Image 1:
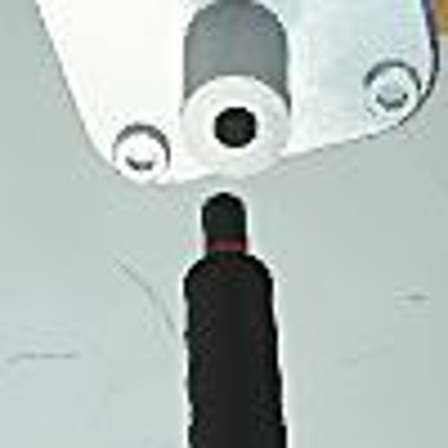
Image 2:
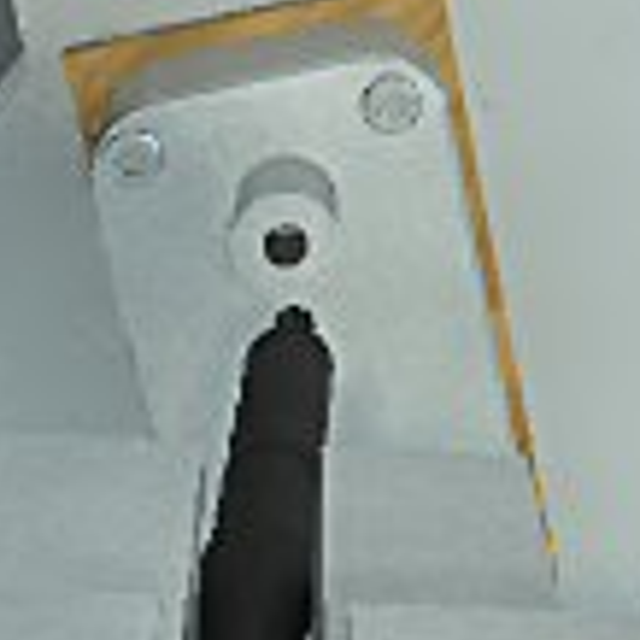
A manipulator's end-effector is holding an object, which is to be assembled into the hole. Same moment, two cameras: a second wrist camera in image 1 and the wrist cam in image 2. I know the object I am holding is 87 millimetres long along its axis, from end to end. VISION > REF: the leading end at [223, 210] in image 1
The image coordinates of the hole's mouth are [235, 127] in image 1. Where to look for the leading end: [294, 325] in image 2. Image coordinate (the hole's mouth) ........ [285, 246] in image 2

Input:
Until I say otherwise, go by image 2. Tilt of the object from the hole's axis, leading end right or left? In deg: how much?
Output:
Right, 2°
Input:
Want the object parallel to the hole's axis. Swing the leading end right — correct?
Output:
No
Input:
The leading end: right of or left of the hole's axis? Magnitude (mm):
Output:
Right, 0.9 mm
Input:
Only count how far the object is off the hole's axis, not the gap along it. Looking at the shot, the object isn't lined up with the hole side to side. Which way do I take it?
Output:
Left
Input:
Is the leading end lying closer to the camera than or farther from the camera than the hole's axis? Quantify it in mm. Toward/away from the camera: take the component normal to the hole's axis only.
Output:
Farther, 2.4 mm
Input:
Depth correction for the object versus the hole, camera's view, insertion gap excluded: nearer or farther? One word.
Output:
nearer
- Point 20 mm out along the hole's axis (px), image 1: [235, 253]
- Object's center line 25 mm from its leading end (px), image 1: [235, 395]
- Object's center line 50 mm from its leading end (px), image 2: [263, 549]
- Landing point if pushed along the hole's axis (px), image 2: [295, 269]
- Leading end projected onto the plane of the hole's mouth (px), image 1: [224, 105]
